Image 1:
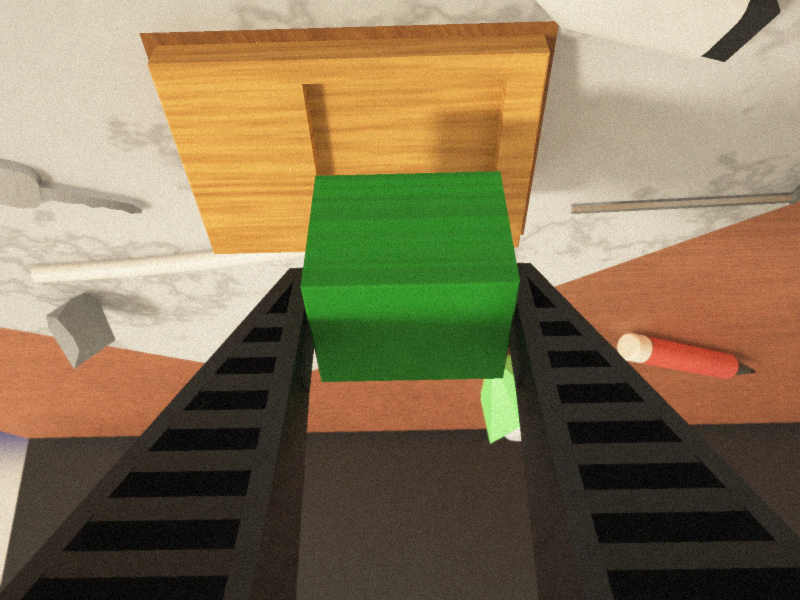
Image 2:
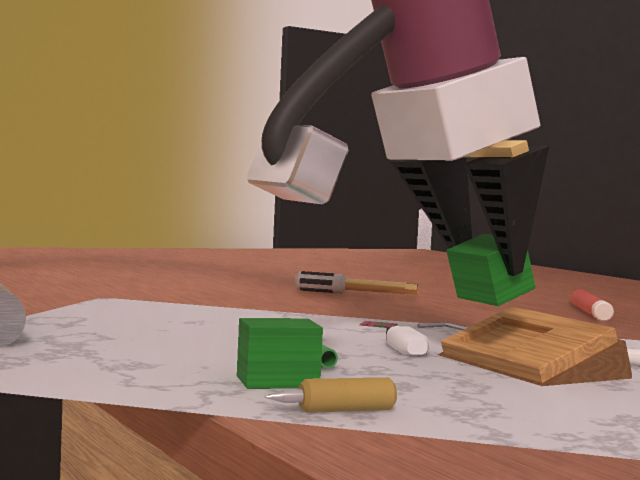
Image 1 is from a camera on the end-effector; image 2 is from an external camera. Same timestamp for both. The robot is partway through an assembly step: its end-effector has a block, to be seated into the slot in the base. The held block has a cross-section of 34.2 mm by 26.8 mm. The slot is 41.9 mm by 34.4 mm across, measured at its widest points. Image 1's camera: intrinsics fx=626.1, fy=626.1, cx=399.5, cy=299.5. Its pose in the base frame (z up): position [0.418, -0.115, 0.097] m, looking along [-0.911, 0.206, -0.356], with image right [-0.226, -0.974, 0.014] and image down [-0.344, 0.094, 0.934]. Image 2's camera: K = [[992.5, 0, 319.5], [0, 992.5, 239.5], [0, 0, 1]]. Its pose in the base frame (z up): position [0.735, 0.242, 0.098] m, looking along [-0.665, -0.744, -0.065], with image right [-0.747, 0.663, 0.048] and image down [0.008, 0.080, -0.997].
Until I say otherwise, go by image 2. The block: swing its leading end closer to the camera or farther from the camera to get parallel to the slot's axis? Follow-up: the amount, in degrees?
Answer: 0.0°
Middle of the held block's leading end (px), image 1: (408, 225)
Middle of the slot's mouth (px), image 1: (405, 151)
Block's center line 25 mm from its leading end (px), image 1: (410, 322)
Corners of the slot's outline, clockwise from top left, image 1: (301, 84), (507, 78), (492, 207), (322, 212)
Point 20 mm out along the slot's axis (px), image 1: (407, 210)
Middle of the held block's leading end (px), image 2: (496, 293)
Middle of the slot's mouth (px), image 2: (504, 334)
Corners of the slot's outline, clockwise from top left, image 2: (456, 339), (502, 316), (553, 328), (505, 353)
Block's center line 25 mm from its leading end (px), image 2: (486, 250)
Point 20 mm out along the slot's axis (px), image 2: (496, 300)
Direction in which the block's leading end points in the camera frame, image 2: [0.25, 0.94, 0.23]
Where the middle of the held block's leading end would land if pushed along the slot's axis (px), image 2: (505, 333)
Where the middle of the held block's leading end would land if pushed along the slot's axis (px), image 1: (407, 155)

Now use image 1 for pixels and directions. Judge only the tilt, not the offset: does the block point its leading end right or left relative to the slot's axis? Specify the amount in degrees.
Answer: 0.0°

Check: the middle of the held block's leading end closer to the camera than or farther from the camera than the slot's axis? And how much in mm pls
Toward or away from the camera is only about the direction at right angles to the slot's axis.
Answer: Farther, 1.1 mm

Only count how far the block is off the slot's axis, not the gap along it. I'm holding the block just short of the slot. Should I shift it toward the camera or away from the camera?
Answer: I should shift it toward the camera.
